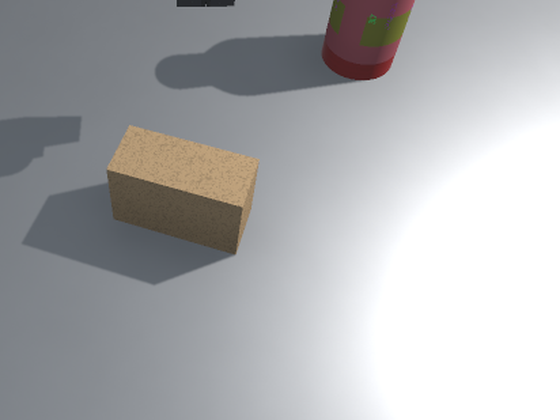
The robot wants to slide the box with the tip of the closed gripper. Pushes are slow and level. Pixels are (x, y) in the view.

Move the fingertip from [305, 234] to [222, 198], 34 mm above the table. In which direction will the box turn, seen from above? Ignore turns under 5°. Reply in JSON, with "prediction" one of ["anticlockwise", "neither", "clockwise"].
{"prediction": "neither"}
